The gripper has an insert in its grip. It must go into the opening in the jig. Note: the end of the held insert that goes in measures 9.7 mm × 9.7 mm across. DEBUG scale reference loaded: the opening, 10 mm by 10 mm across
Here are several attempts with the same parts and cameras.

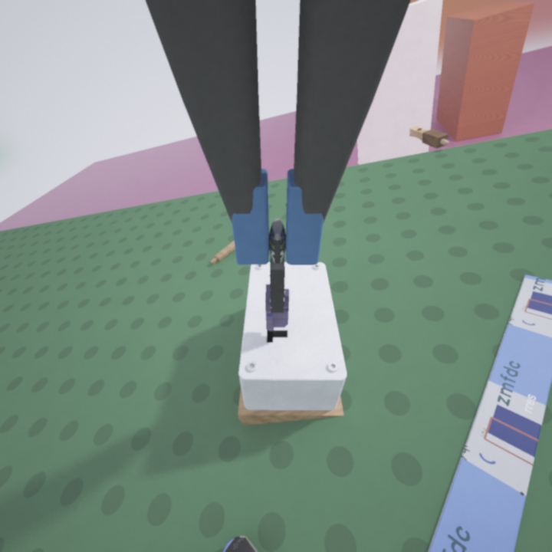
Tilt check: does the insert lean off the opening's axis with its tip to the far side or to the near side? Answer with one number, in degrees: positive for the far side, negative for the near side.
0

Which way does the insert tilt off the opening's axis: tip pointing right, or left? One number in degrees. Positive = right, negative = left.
0

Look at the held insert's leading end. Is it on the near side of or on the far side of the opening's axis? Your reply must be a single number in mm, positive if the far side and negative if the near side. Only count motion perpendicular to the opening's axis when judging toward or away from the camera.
0.0

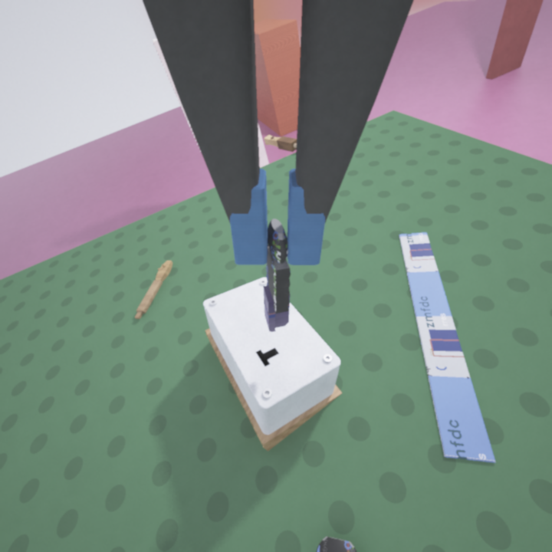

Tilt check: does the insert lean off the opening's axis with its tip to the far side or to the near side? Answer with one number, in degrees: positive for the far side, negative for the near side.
1

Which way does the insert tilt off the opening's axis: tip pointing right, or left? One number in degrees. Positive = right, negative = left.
-1

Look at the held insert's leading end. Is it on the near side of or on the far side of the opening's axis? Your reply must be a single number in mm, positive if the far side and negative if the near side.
0.8

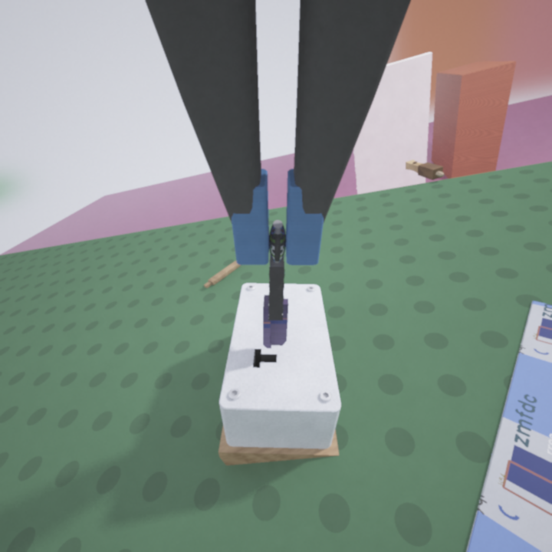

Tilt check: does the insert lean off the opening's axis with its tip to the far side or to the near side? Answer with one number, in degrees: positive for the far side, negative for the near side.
-7

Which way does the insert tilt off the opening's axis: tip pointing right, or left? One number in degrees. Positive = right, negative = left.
-1

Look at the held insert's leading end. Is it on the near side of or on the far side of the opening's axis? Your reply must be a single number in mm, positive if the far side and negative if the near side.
3.1

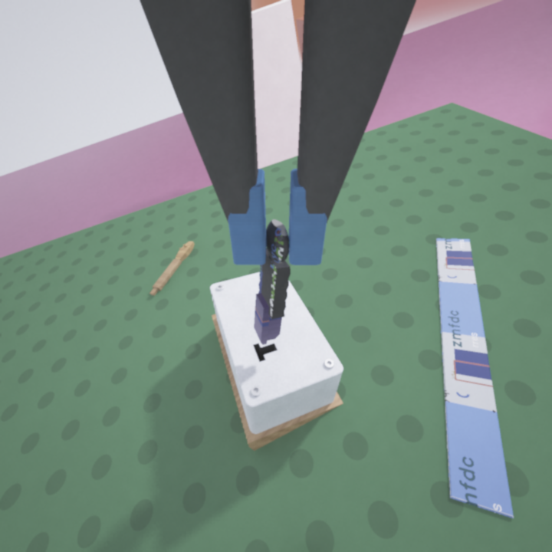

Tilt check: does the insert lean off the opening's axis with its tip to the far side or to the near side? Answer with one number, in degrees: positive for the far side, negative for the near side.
-10

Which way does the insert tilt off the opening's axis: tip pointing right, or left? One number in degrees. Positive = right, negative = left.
-6

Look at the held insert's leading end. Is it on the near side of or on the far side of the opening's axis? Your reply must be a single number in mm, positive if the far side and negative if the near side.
-2.2

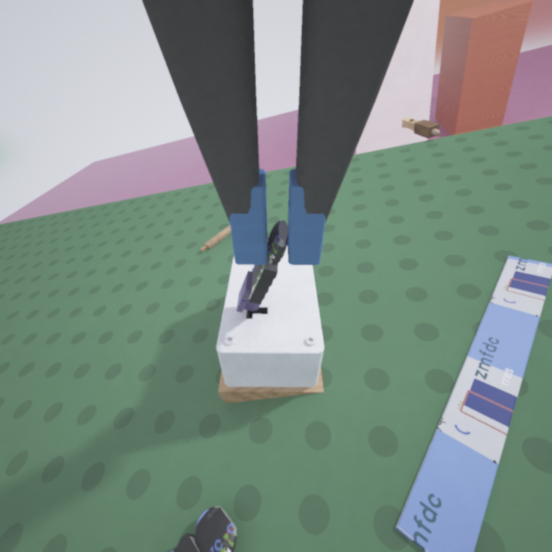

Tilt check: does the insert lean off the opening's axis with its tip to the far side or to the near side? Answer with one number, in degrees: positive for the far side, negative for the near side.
14

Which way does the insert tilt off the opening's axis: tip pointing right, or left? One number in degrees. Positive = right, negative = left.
-17

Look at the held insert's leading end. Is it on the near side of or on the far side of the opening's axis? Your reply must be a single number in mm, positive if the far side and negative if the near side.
1.2

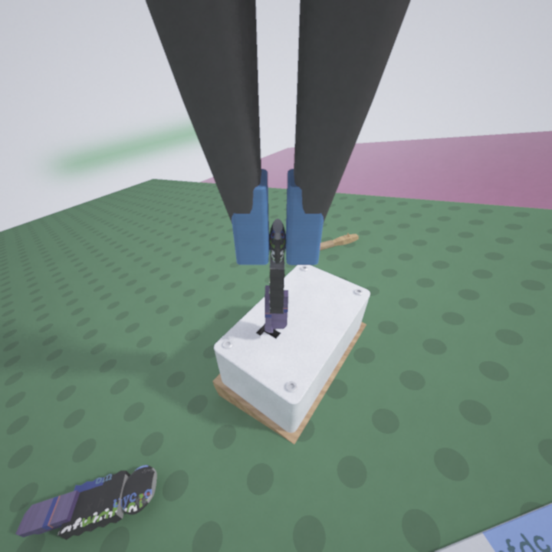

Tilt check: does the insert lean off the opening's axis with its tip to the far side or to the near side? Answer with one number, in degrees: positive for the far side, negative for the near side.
-1

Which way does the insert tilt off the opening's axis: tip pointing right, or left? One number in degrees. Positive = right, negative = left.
0

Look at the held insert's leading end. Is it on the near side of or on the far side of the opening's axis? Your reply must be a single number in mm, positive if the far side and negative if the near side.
-2.3

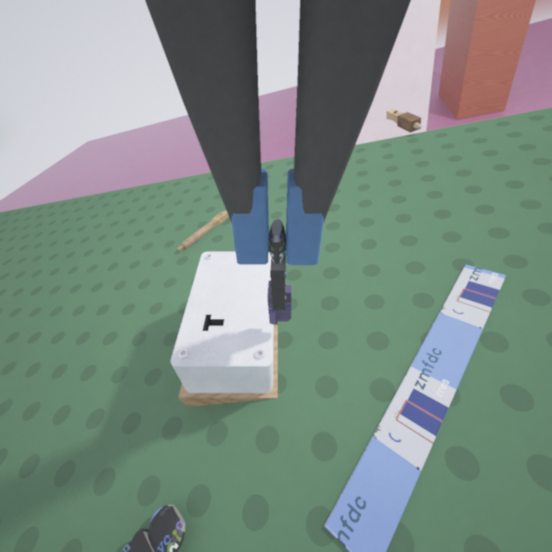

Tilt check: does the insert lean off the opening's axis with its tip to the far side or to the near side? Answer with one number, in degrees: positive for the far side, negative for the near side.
0

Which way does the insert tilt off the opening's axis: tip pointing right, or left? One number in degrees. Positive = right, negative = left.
2

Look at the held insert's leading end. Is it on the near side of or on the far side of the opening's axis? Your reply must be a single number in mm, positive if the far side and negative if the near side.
-9.8

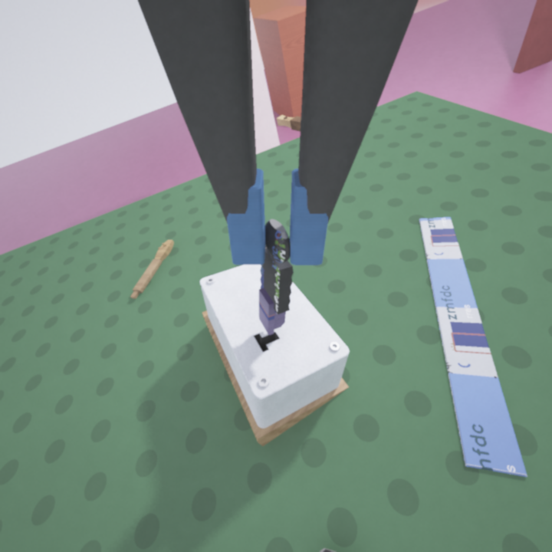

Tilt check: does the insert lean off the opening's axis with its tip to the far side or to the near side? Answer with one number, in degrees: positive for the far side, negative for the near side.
-2

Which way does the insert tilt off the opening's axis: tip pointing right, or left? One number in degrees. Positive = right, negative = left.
-2

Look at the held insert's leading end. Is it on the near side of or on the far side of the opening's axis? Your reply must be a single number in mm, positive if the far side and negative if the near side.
4.4
